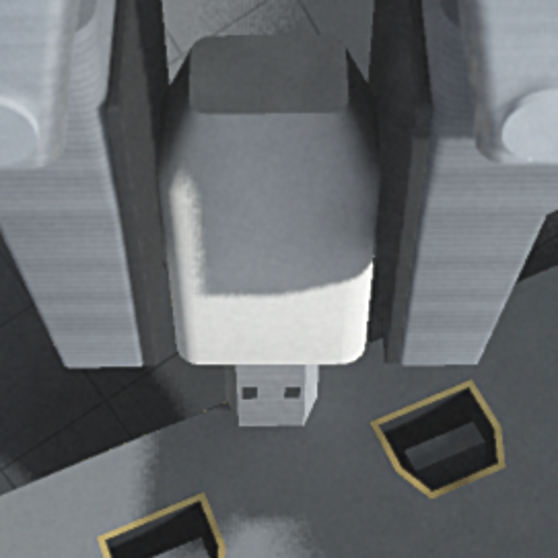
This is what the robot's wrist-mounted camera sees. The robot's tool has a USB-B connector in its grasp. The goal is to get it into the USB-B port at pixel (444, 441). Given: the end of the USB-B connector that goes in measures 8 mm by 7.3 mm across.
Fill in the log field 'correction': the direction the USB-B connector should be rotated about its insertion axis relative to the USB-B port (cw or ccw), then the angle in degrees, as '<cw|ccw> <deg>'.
ccw 21

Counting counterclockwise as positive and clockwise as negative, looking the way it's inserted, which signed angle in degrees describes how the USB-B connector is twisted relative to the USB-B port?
-21°

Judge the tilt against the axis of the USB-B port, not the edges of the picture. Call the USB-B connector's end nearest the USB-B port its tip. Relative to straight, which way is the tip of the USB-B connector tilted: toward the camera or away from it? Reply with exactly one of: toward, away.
away

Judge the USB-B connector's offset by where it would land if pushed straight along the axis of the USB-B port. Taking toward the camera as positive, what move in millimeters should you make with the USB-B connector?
7.7 mm

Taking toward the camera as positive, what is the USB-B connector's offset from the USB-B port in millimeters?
-7.7 mm

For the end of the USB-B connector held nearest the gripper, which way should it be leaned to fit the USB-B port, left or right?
left

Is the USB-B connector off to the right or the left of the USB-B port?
It's off to the left.
